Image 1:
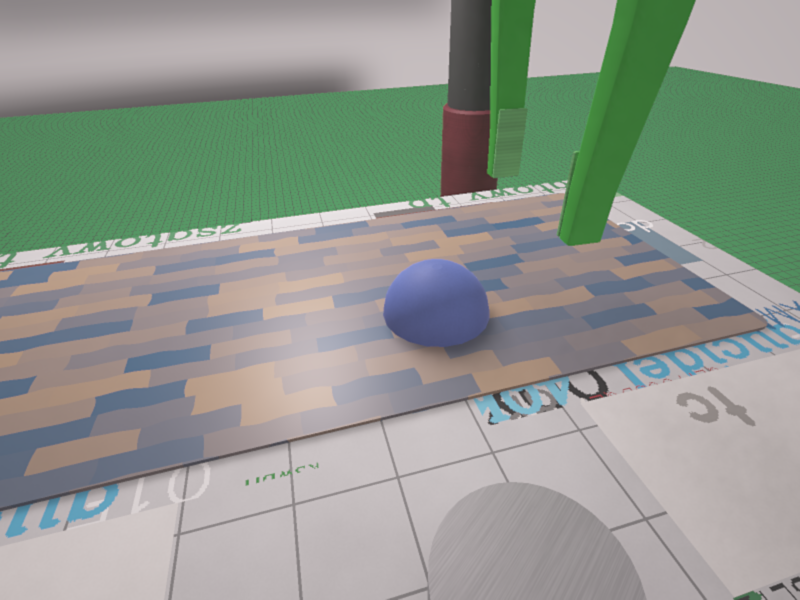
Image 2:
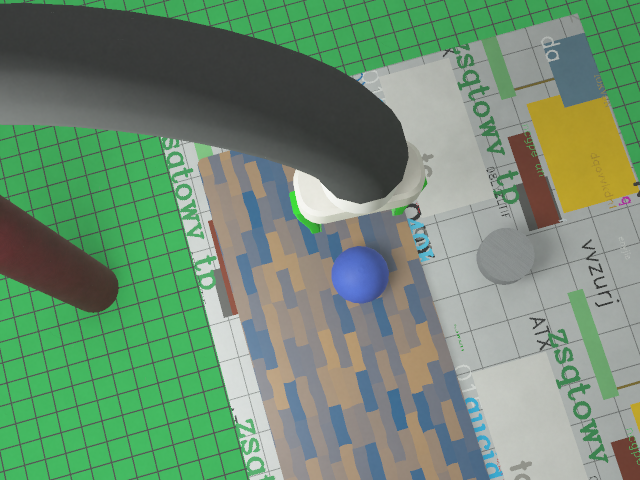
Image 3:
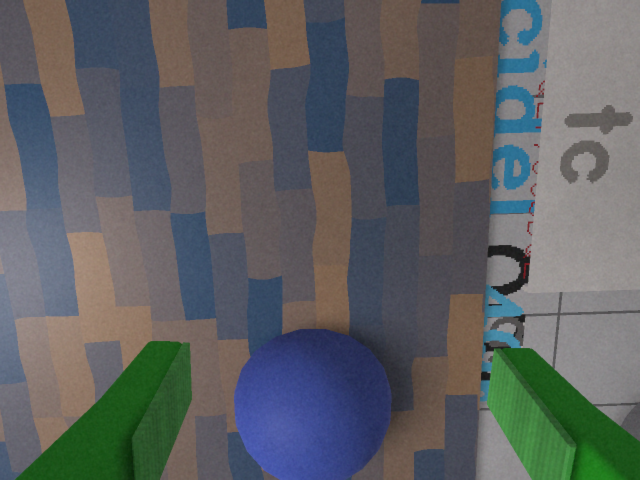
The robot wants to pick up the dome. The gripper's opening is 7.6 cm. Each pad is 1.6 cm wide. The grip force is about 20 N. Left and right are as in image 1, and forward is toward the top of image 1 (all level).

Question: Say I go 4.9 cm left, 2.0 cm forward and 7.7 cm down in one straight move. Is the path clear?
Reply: No.
